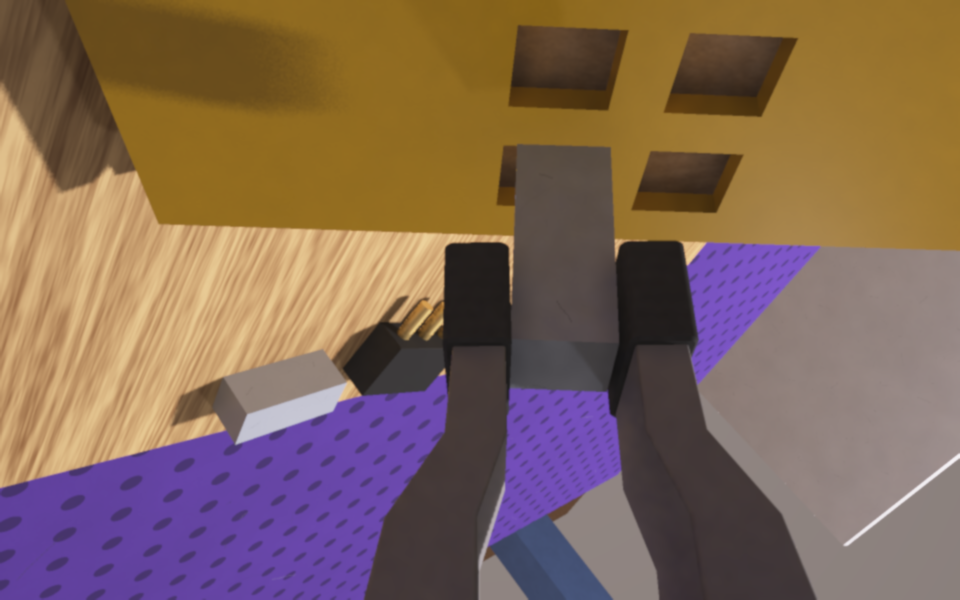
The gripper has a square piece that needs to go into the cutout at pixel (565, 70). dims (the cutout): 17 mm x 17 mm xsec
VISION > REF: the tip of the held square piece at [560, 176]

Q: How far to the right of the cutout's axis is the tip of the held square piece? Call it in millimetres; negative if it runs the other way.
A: -2.1

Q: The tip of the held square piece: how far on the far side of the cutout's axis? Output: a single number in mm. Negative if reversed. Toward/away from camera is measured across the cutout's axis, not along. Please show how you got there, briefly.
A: Leading end at [560, 176], cutout at [565, 70]
Gap along the axis ≈ 10.6 mm
Pushed straight in, it lands at [557, 129]
Its miss has a component of 58.0 px to the far side
Scale that way ≈ 4.36 px/mm
Offset = 58.0 / 4.36 = 13.3 mm
Answer: 13.3

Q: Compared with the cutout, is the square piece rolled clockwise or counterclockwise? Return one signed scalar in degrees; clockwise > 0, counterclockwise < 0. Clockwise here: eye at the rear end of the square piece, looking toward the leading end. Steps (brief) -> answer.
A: Across its leading end, its midline runs from [516, 174] to [605, 177]
Matched to the cutout, that would run from [516, 172] to [605, 179]
So it's rolled about 4° counterclockwise
Answer: -4
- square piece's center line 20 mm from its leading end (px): [560, 275]
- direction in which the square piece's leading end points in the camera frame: [0.05, -0.84, 0.54]
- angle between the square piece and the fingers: 3 deg
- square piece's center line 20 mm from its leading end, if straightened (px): [567, 275]
